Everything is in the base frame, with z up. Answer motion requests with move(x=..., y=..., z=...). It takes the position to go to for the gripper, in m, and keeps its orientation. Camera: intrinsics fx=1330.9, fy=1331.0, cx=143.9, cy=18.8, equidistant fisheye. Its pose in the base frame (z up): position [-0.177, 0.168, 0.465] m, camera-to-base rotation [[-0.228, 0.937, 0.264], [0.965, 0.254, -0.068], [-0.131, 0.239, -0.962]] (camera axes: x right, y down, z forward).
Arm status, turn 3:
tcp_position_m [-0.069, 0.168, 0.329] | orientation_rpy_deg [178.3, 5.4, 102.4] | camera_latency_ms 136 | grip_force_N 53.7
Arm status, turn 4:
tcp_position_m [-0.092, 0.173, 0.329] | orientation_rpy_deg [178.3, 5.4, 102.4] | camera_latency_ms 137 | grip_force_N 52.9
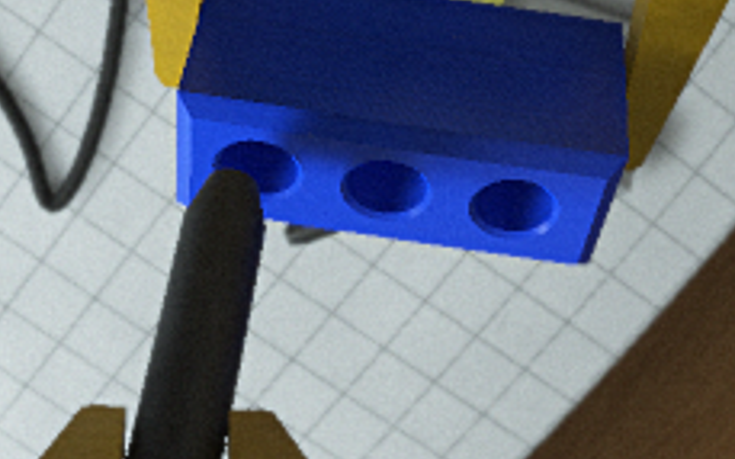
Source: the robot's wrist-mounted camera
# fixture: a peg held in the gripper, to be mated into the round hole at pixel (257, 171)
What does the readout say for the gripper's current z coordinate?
0.329 m

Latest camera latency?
137 ms

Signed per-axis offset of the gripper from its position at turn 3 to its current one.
[-0.023, 0.005, 0.000]

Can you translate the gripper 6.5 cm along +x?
move(x=-0.027, y=0.173, z=0.329)
